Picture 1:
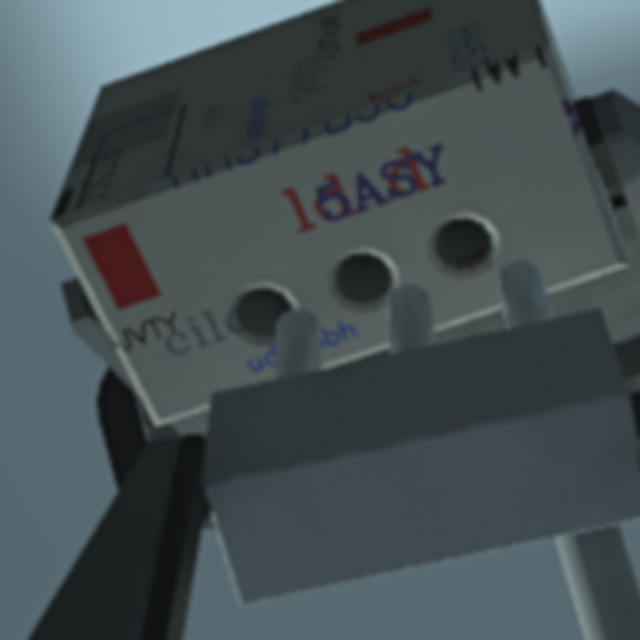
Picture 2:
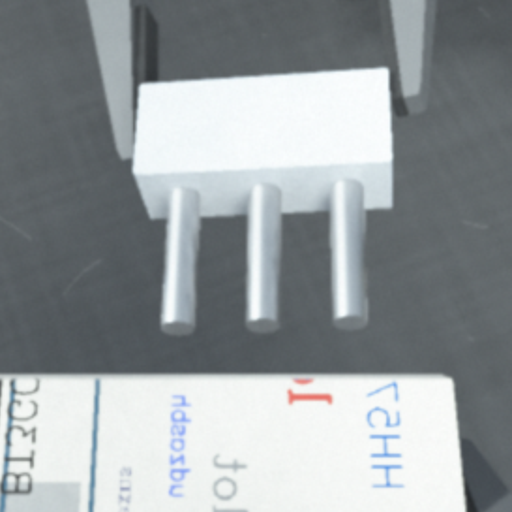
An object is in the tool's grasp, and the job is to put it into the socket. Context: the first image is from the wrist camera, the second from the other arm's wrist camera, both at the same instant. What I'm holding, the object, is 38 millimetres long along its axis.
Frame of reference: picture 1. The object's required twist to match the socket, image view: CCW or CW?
CCW
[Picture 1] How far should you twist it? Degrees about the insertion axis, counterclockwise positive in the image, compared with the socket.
+8.2
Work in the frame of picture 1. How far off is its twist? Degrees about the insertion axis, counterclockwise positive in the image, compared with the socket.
-8.2
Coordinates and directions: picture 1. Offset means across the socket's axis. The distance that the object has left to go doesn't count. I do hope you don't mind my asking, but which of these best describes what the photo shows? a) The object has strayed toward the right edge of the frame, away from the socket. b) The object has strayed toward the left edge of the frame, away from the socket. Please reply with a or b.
a
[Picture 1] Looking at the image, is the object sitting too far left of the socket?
No
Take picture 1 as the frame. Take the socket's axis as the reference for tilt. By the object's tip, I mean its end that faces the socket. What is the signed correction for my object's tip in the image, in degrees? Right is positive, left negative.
1.5°
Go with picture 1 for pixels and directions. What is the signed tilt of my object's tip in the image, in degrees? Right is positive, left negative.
-1.5°
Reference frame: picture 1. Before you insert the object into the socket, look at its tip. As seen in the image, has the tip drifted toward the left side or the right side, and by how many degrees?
The left side, 1.5 degrees
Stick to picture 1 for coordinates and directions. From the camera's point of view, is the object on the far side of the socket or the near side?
The near side
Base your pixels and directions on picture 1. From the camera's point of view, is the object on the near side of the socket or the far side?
The near side.
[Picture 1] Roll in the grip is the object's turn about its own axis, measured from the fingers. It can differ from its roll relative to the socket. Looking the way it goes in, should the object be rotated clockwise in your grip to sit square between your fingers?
Yes
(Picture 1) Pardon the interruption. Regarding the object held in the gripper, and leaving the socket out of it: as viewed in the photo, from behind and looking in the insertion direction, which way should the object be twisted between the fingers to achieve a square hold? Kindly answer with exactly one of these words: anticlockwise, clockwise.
clockwise
